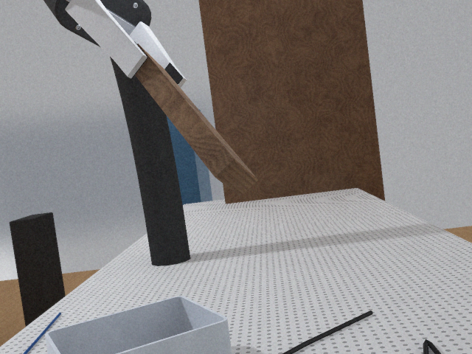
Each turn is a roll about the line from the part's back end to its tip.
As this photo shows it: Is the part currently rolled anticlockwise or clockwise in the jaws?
clockwise

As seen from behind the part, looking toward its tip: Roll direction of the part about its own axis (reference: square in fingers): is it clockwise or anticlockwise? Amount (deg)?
anticlockwise, 11°
